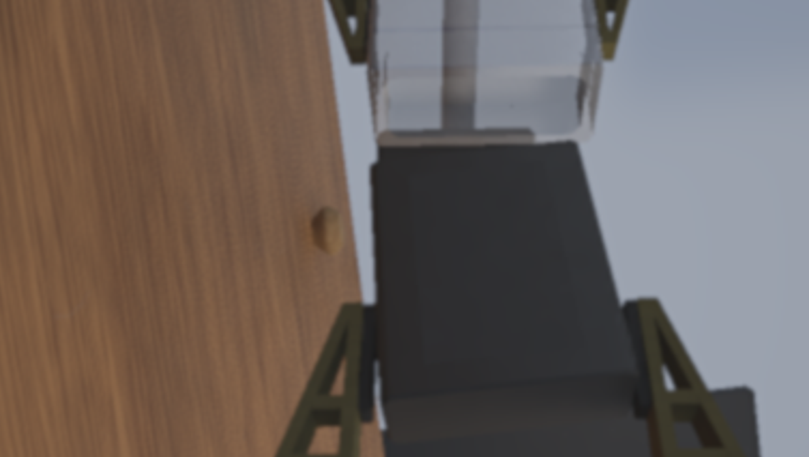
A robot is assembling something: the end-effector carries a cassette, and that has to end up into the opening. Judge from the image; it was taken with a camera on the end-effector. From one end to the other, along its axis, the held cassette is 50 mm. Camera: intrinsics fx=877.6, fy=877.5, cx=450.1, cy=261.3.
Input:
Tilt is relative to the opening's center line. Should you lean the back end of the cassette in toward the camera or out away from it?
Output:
away
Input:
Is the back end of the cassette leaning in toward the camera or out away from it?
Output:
toward
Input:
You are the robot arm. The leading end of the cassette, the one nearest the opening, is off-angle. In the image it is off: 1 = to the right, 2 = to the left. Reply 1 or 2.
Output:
2
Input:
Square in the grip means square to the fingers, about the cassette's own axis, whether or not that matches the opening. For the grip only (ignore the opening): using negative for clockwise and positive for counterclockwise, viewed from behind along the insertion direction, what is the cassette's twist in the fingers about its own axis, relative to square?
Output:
3°
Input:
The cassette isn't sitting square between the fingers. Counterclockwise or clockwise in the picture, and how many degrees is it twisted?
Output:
Counterclockwise, 3°
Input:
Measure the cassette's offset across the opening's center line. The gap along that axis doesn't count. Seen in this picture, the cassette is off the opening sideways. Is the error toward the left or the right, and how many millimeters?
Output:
Toward the left, 2.3 mm
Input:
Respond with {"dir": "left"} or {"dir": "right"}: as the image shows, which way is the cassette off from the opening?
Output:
{"dir": "left"}
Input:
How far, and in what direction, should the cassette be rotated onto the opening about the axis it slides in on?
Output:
2 degrees clockwise
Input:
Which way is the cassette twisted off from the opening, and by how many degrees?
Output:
Counterclockwise, 2°
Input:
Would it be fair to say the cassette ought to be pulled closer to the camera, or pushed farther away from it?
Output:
pushed
